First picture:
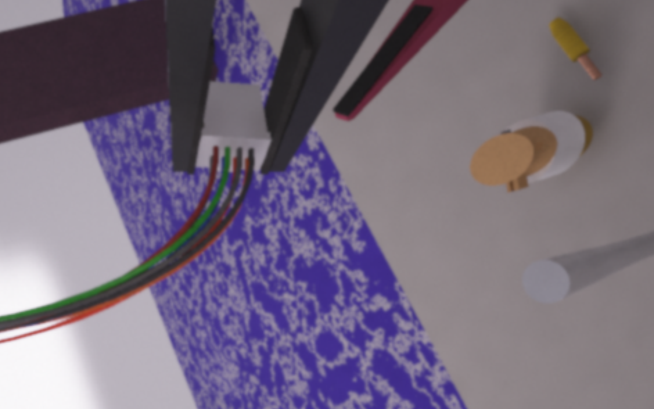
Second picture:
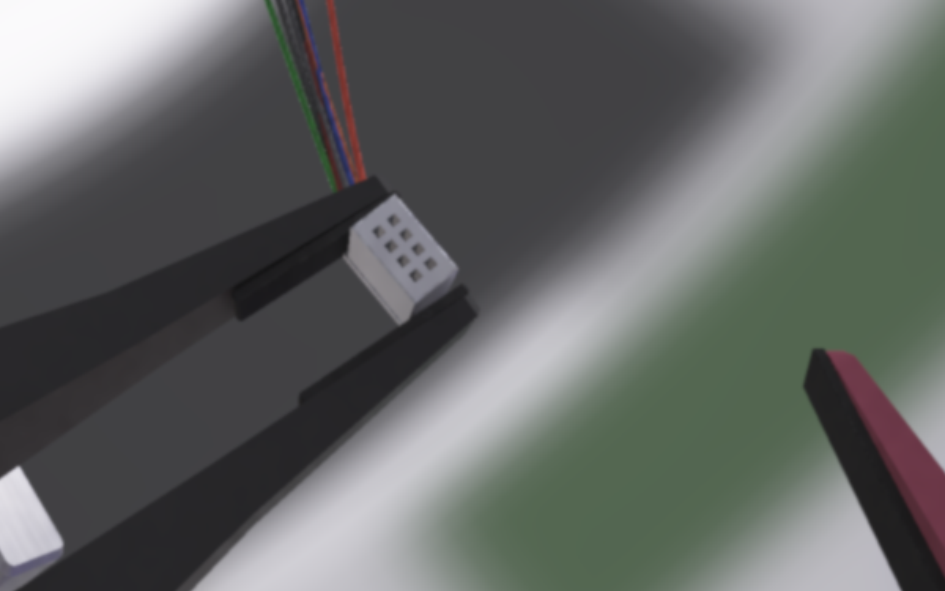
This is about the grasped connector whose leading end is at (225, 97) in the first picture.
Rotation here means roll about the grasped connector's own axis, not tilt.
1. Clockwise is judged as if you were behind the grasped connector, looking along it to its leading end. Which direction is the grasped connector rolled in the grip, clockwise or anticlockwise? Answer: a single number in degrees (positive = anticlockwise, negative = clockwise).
-4
